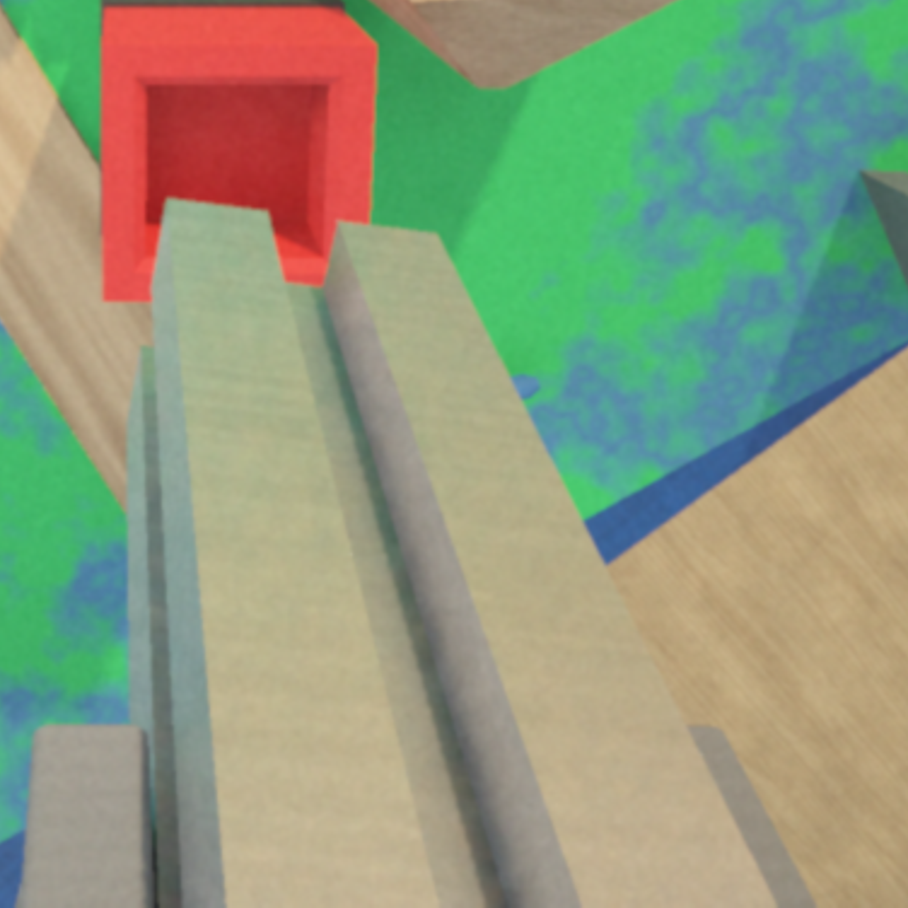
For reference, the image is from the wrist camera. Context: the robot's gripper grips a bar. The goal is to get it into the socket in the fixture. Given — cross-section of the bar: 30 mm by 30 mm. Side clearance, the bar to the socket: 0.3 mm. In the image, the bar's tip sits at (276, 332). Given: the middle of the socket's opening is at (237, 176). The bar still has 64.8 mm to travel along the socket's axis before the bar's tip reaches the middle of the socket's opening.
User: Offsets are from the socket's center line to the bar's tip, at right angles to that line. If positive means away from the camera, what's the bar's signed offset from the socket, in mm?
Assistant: -4 mm
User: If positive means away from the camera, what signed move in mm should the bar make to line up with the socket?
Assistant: +4 mm
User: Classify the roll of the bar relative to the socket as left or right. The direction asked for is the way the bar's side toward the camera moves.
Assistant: right
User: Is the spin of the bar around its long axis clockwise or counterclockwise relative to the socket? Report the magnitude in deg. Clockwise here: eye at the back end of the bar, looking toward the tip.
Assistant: clockwise, 8°
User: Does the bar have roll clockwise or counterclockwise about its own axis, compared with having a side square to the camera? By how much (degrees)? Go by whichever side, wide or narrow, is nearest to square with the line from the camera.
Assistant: clockwise, 21°
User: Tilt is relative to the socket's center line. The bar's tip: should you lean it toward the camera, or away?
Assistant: away
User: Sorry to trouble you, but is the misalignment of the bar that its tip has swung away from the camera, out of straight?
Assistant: No
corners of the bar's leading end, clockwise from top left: (166, 198), (436, 233), (377, 455), (126, 425)
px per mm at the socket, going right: 6.0
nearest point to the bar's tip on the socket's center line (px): (291, 359)
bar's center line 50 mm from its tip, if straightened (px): (366, 647)
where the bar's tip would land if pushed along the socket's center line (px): (226, 157)
